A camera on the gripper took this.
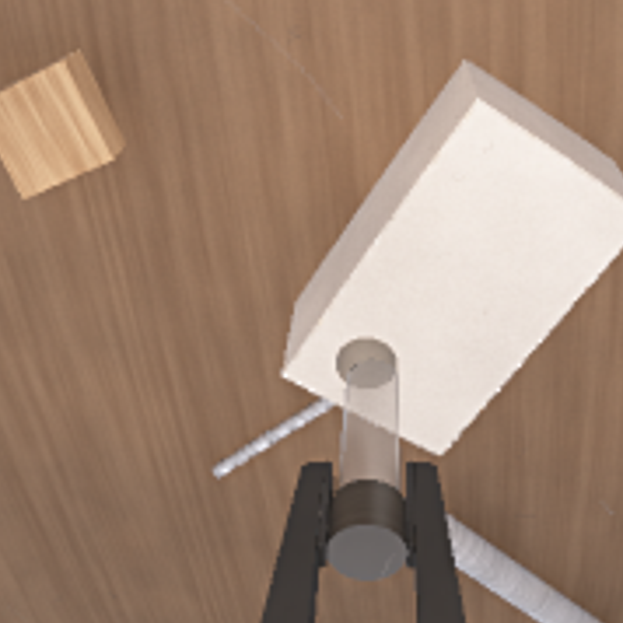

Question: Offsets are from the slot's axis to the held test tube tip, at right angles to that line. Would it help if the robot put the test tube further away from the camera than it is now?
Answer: No
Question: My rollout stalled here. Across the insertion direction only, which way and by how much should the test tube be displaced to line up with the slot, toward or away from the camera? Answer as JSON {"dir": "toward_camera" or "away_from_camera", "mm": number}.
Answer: {"dir": "toward_camera", "mm": 3.9}
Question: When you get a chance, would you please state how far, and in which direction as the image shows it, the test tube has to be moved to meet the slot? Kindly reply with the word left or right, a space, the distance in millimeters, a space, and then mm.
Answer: left 1.6 mm
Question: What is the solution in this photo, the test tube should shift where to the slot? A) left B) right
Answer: A
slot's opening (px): (366, 364)
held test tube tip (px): (372, 379)
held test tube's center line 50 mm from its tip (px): (367, 541)
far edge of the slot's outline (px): (365, 389)
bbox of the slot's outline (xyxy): [335, 337, 397, 389]
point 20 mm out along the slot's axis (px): (363, 419)
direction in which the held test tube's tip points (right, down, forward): [0.00, -0.64, 0.77]
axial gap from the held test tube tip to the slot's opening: 0.1 mm
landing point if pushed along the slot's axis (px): (372, 378)
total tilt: 0°
